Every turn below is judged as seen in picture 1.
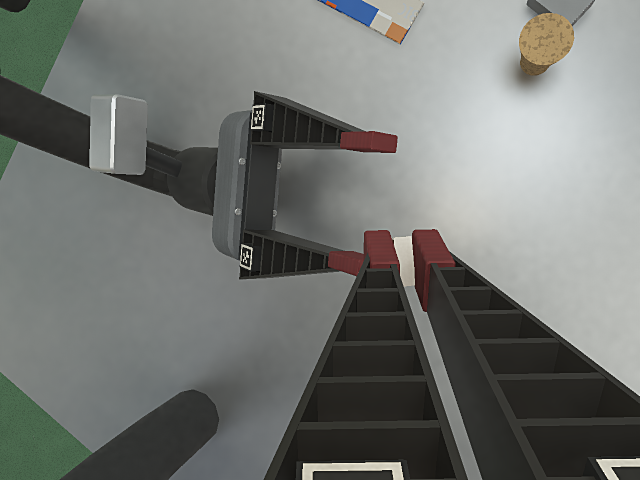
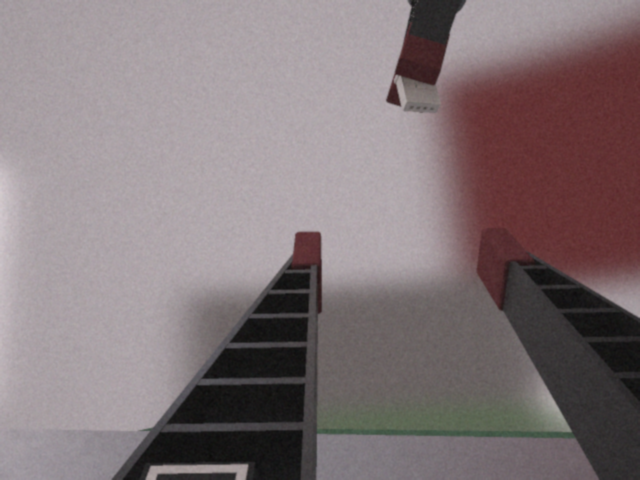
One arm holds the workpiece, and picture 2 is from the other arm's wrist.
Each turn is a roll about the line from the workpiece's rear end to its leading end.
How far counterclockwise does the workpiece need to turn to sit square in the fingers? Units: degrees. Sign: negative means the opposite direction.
-4.4
